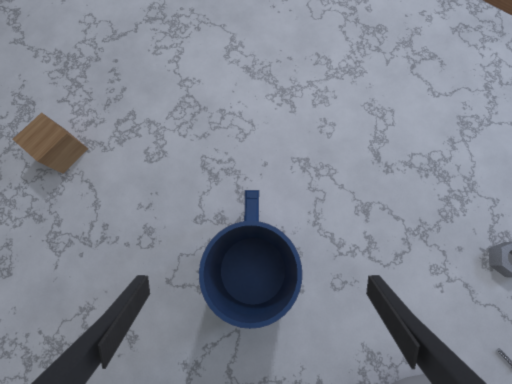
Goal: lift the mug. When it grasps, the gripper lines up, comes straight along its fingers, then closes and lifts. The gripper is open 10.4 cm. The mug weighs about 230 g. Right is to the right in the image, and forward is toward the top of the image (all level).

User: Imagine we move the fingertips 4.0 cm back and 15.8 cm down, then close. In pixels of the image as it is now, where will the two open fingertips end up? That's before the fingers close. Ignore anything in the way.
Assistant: (204, 317) and (310, 317)

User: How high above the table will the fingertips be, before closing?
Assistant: 1.4 cm

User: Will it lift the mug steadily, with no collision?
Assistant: No.
